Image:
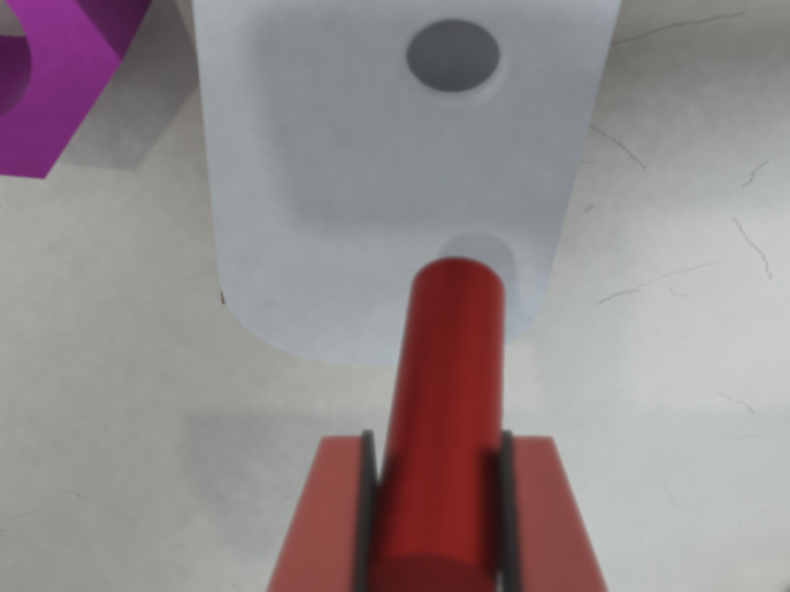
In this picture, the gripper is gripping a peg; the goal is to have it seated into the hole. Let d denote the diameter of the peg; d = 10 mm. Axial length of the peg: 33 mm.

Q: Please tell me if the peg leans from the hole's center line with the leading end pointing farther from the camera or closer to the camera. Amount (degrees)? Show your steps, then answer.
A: Leading end at (457, 293)
30 mm back along its center line: (433, 559)
If it were straight, that would be at (468, 587)
The difference has a component of 24.1 px closer to the camera
At about 6.09 px/mm, that's 24.1 / 6.09 = 4.0 mm
Its back end leans asin(4.0 / 30) = 8° that way, so its leading end points farther from the camera
Final answer: Farther, 8°
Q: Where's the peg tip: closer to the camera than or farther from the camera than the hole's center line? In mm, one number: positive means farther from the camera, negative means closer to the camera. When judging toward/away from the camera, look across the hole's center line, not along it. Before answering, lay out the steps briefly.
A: Leading end at (457, 293), hole at (453, 65)
Gap along the axis ≈ 18.0 mm
Pushed straight in, it lands at (453, 180)
Its miss has a component of 115.2 px farther from the camera
Scale that way ≈ 6.87 px/mm
Offset = 115.2 / 6.87 = 16.8 mm
Final answer: 16.8
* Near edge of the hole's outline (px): (452, 23)
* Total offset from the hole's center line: 16.8 mm
